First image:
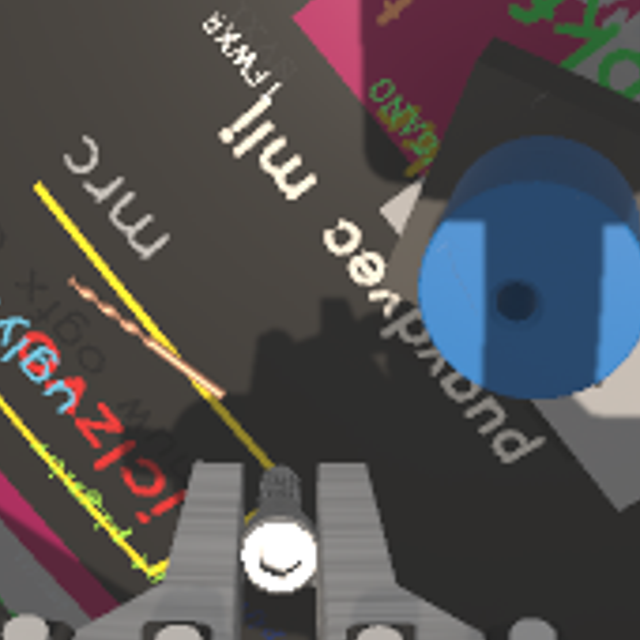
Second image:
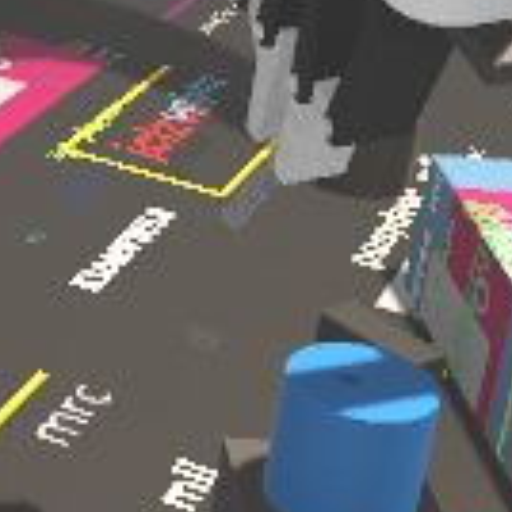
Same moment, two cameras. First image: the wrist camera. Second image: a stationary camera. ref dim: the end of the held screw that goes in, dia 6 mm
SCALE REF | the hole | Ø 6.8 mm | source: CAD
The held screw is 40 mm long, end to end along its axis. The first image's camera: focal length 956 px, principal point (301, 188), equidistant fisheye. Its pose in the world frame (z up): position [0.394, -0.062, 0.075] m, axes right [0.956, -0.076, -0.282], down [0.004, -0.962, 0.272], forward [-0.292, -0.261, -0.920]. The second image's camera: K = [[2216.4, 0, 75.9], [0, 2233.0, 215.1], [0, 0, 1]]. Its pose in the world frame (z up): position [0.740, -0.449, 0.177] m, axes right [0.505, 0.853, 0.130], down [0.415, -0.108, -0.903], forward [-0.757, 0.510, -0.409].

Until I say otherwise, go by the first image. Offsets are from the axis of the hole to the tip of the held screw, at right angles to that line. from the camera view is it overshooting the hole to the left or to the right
to the left
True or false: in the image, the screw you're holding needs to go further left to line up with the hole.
False
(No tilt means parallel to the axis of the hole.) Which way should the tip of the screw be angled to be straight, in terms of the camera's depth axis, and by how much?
Toward the camera, 27°
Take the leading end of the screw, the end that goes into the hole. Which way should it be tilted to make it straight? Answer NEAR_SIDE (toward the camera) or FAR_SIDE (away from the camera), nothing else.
NEAR_SIDE
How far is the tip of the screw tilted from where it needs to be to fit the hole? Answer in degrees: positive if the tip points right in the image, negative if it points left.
-9°
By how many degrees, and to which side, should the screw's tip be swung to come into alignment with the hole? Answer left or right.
9 degrees, right
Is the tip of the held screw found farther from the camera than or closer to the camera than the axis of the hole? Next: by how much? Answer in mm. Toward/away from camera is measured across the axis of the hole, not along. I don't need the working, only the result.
29.6 mm farther
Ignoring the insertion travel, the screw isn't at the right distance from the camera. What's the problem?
It's too far from the camera.
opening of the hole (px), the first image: (515, 305)
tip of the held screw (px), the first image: (280, 483)
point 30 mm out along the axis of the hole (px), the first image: (498, 391)
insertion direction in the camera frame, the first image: [0.28, -0.27, 0.92]
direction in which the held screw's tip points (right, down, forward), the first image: [-0.02, 0.10, 1.00]
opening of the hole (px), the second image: (350, 375)
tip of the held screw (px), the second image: (230, 220)
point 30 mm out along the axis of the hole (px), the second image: (373, 263)
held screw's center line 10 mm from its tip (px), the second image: (255, 190)
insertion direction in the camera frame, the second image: [-0.13, 0.90, 0.41]
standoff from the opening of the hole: 28.4 mm
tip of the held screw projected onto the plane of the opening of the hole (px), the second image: (212, 323)
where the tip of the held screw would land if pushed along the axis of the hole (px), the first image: (328, 397)
